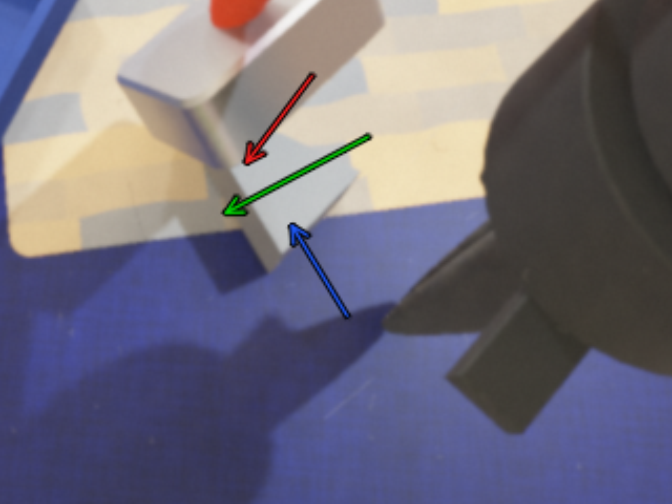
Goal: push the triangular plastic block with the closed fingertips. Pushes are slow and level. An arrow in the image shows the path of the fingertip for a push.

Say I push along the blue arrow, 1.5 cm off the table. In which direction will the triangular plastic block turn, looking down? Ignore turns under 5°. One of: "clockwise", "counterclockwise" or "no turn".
no turn
